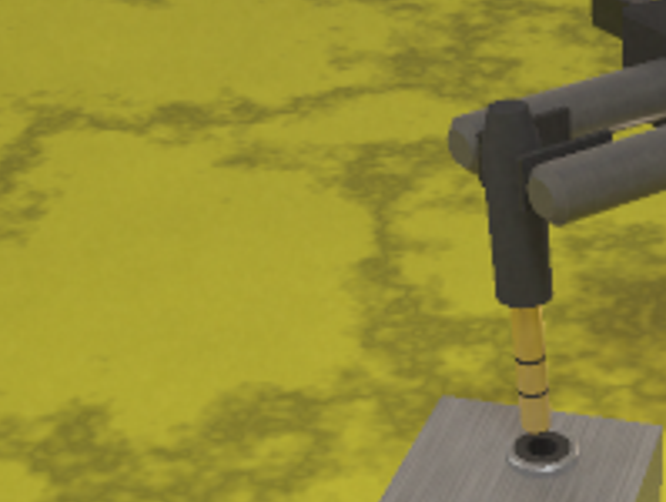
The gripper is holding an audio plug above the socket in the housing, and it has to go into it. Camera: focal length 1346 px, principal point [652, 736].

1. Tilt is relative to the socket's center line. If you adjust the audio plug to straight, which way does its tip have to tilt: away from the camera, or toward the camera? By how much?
Away from the camera, 3 degrees
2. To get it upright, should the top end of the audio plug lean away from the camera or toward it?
toward
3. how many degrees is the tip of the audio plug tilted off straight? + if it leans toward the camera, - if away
+3°
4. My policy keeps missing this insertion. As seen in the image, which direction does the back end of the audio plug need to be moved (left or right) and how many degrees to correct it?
Right, 2 degrees
